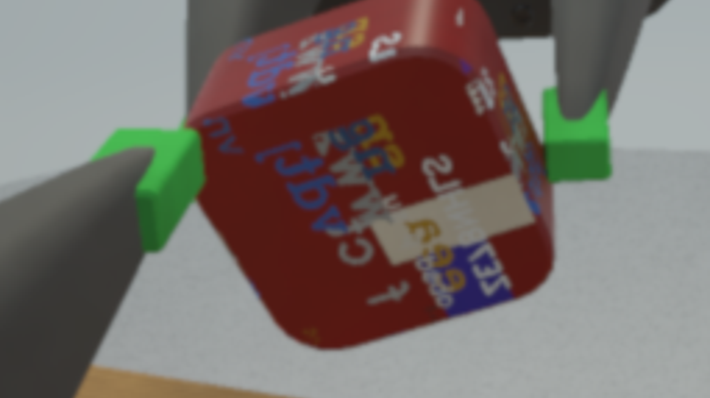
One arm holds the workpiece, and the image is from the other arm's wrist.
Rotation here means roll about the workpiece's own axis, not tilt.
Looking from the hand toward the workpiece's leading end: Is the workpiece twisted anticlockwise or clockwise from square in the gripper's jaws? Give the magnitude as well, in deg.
Clockwise, 16°

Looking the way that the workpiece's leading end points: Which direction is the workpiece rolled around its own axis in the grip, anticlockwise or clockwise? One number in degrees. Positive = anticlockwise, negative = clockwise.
-16

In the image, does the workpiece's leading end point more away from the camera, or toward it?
Toward

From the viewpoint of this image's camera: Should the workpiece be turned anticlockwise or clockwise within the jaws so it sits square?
Clockwise

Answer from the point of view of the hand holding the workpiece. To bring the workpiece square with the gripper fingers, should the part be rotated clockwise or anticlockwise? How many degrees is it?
Anticlockwise, 16°
